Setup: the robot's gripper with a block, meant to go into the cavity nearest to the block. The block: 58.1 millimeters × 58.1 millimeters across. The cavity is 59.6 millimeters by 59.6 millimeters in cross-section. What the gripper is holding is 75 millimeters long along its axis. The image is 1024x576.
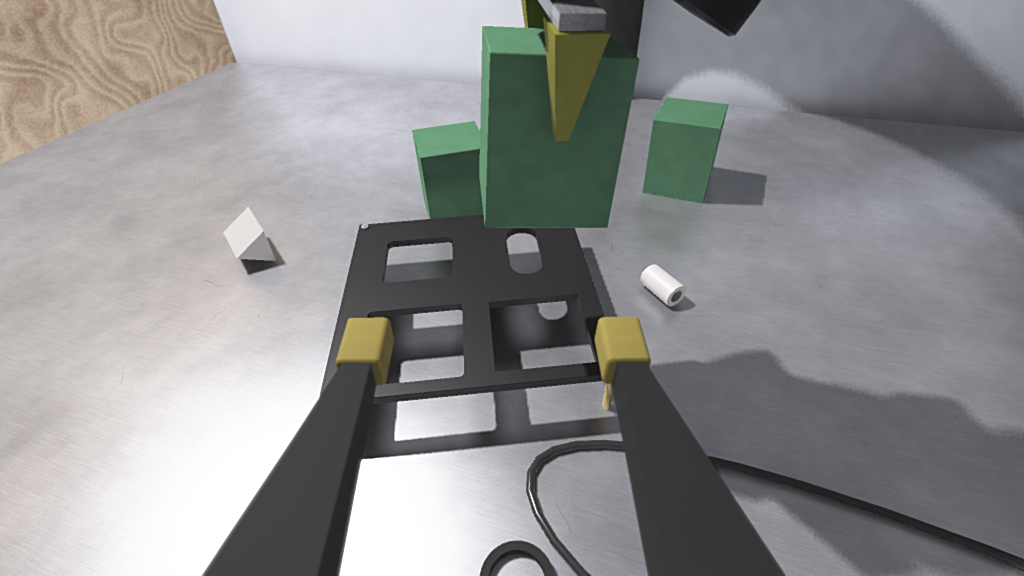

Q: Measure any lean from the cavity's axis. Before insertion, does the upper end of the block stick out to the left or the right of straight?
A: right
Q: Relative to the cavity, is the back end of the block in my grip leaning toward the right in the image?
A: Yes
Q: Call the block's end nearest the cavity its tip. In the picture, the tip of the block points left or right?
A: left
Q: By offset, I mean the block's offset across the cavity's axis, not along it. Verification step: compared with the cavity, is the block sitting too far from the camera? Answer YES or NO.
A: YES
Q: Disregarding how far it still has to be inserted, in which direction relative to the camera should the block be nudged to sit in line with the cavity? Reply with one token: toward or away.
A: toward
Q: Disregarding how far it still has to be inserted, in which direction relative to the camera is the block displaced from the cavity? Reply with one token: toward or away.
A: away
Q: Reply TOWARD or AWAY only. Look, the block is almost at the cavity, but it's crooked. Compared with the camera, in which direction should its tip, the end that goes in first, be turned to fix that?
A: AWAY
